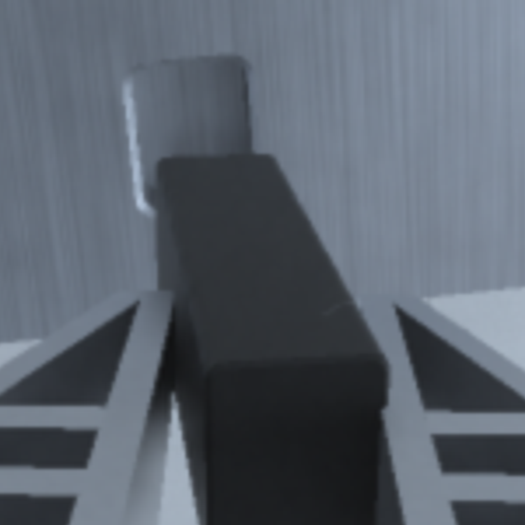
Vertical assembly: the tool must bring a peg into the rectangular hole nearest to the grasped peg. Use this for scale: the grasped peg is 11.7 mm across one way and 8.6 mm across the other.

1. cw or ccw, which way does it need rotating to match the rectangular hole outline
ccw
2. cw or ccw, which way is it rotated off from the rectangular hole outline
cw
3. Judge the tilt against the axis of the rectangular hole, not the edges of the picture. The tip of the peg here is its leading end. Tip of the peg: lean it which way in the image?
Right
